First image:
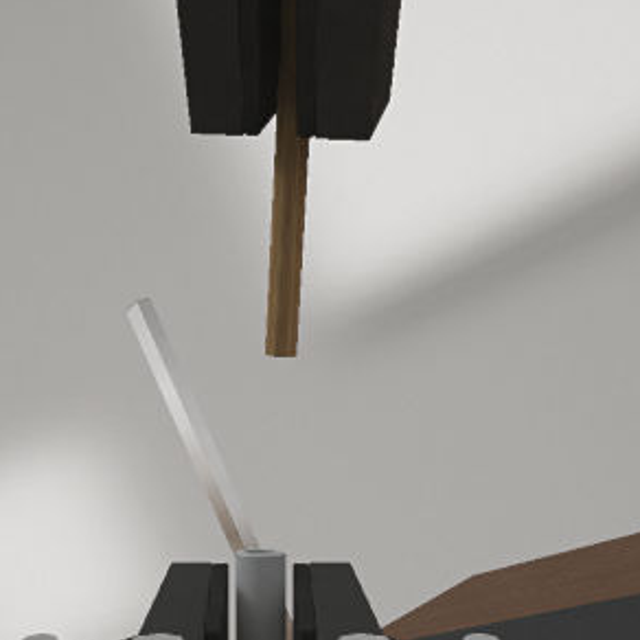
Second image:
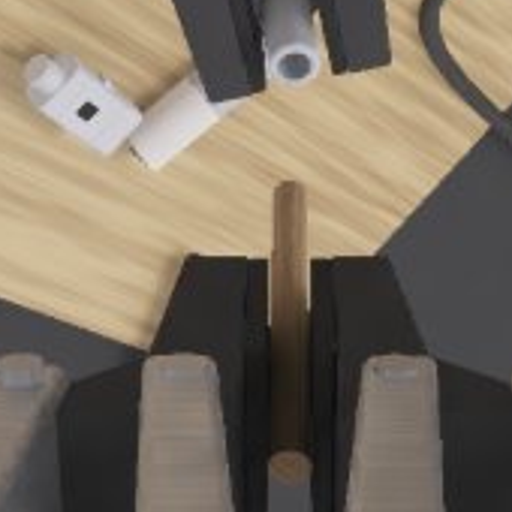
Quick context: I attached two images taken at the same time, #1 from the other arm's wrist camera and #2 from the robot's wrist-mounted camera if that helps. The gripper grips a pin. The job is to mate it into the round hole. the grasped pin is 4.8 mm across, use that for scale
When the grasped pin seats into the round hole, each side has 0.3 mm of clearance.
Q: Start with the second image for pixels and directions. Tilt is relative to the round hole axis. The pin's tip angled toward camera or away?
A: away

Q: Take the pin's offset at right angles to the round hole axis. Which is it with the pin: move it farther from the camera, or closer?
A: Move it farther from the camera, 2.0 mm.

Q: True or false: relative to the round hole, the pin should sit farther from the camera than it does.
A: True

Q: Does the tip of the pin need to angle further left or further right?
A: Further left

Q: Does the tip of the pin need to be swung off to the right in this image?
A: No.

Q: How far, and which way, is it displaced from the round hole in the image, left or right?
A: 3.2 mm left

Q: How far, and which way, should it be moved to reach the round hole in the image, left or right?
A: 3.2 mm right
